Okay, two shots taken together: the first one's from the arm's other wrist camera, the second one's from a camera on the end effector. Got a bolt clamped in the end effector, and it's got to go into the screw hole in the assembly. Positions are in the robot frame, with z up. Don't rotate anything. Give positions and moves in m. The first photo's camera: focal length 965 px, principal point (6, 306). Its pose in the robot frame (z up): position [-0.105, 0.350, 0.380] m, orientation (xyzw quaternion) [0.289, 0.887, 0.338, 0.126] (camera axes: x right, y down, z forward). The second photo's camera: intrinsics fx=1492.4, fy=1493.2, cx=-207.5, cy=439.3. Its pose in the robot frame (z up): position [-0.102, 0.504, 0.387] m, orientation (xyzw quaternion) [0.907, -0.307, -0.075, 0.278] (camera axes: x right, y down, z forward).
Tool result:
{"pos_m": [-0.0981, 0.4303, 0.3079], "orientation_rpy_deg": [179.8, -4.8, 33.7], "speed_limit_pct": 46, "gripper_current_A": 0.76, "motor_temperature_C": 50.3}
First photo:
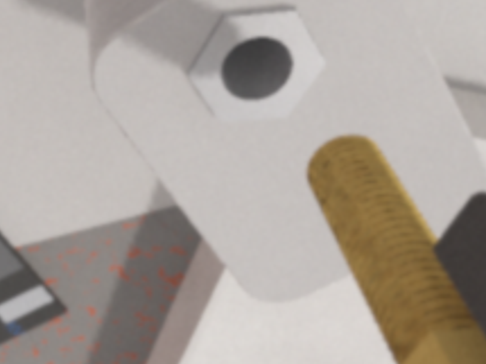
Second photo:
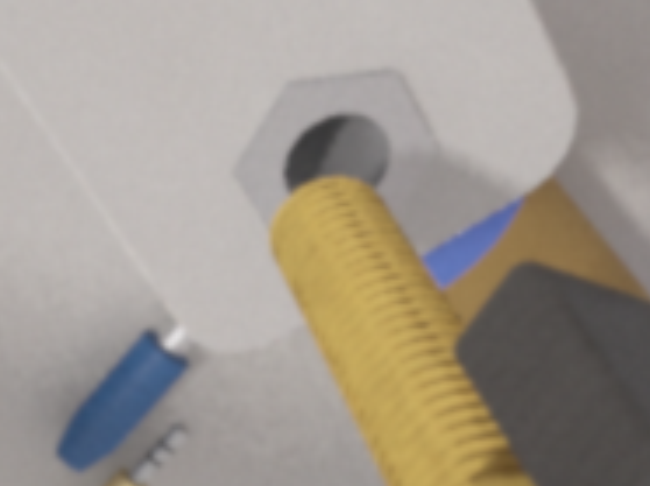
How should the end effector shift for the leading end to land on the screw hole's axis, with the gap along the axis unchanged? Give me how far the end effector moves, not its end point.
[0.0050, -0.0074, 0.0000]

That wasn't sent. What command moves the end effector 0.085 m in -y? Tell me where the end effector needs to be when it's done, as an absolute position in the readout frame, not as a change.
[-0.0981, 0.3453, 0.3079]
